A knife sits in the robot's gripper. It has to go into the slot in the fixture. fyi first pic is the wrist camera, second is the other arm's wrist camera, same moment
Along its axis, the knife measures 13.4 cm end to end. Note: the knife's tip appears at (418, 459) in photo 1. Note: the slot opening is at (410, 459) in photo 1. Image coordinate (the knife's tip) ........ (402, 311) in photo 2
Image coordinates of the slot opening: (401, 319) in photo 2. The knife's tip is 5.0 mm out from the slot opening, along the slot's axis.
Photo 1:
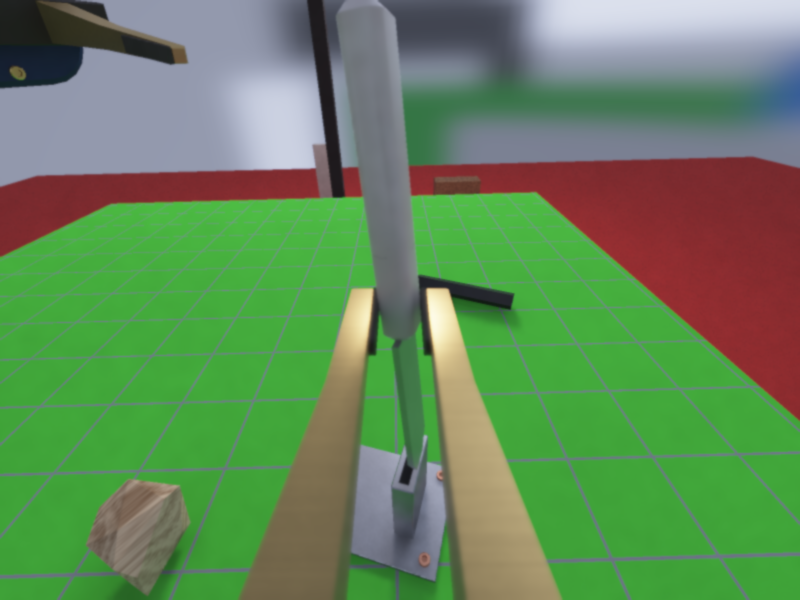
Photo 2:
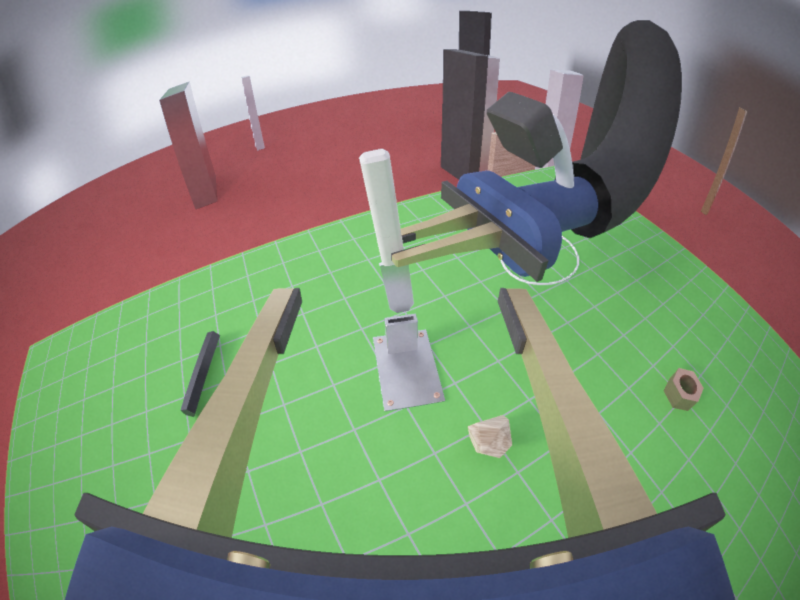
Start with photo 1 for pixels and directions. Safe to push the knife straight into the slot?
Not yet. Tilt the knife's upper end 5.1° right and 7.4° towards the camera, pivoting on its tip. Move the knife 3 mm left and 3 mm away from the camera. Then guide it straight in.
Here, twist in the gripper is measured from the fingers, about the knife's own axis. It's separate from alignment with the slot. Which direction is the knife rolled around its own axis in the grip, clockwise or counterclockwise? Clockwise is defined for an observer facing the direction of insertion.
clockwise
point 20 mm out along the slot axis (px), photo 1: (410, 427)
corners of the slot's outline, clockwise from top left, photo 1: (412, 436), (421, 438), (408, 485), (398, 482)
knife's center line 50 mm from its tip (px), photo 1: (405, 347)
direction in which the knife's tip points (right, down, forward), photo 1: [0.10, 0.89, 0.44]
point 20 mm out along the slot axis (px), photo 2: (400, 301)
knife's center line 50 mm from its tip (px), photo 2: (394, 267)
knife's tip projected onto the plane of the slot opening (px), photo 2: (402, 315)
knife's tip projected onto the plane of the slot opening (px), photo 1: (418, 466)
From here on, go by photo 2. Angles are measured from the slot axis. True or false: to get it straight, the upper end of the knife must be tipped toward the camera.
False
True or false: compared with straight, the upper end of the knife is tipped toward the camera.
True
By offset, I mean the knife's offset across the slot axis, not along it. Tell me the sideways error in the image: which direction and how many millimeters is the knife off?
Right, 2 mm
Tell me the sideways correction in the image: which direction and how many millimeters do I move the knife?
Left, 2 mm
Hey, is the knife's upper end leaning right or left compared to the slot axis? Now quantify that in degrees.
left, 4.9°
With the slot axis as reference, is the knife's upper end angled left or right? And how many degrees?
left, 4.9°
